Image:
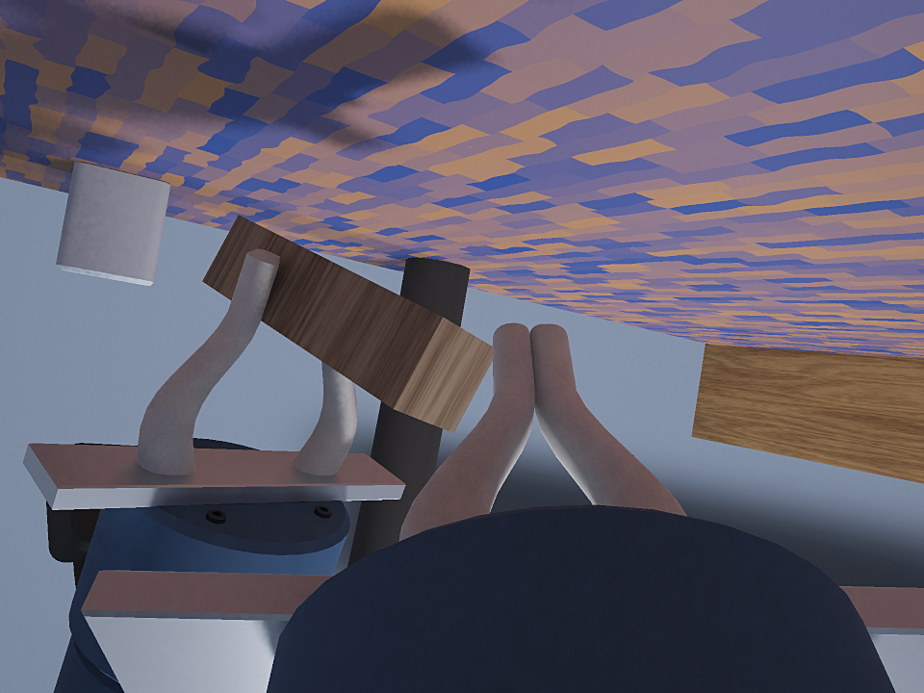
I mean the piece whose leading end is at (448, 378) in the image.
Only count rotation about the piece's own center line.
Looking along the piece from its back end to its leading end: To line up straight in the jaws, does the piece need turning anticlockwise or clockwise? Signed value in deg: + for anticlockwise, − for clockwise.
-12
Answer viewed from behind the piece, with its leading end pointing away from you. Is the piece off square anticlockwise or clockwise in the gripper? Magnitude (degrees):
12° anticlockwise
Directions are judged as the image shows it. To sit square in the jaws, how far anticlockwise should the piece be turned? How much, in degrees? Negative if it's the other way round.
12
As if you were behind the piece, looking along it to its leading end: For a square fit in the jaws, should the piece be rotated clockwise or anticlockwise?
clockwise
